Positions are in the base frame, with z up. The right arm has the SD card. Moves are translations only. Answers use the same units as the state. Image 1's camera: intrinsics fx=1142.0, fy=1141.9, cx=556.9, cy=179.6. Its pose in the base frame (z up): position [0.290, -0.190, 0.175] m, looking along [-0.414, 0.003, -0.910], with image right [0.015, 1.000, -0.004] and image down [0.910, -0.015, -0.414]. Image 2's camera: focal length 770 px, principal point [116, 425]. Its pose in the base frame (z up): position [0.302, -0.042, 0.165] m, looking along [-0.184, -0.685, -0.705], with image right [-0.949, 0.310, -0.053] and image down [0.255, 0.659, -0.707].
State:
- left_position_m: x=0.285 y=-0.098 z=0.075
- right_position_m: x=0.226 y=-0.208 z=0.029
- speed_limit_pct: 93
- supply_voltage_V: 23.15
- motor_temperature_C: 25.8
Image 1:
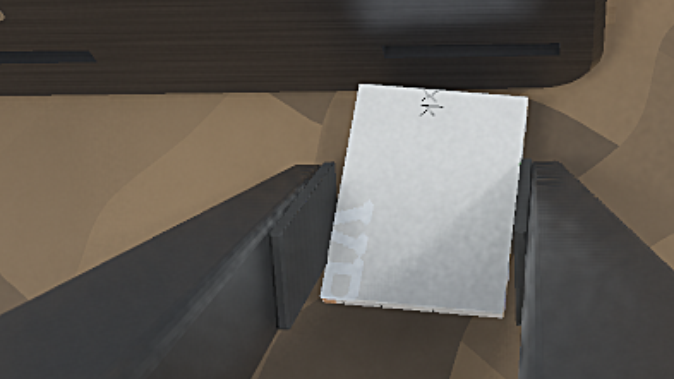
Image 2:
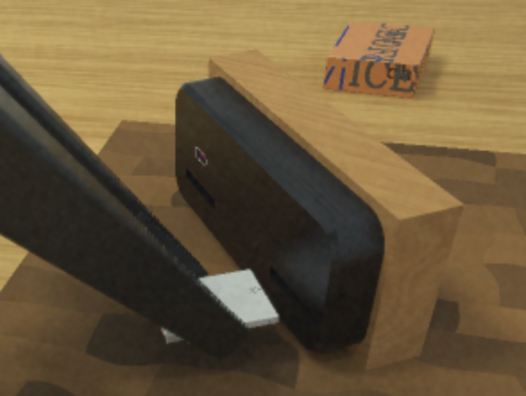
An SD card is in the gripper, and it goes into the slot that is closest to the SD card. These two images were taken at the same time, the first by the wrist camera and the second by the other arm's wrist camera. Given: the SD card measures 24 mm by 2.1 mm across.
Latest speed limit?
93%

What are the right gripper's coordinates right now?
x=0.226 y=-0.208 z=0.029

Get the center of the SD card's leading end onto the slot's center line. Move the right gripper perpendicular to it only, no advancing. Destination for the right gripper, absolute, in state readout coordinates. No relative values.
x=0.226 y=-0.204 z=0.030

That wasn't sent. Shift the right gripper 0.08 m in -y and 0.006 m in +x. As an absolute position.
x=0.232 y=-0.288 z=0.029
